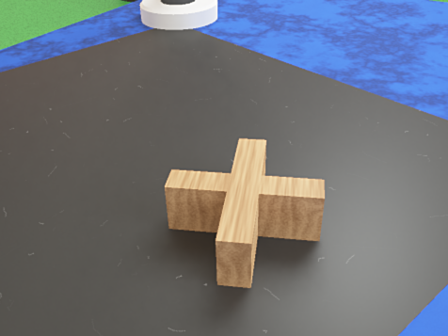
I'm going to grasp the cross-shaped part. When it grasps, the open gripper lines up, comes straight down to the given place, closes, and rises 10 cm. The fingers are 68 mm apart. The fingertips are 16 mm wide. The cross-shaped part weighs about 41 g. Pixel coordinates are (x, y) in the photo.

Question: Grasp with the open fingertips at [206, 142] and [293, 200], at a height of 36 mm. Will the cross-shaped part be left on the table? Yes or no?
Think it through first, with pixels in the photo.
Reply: Way in: clear.
Between the pads: nothing. They close 8 mm short of it.
Answer: Yes
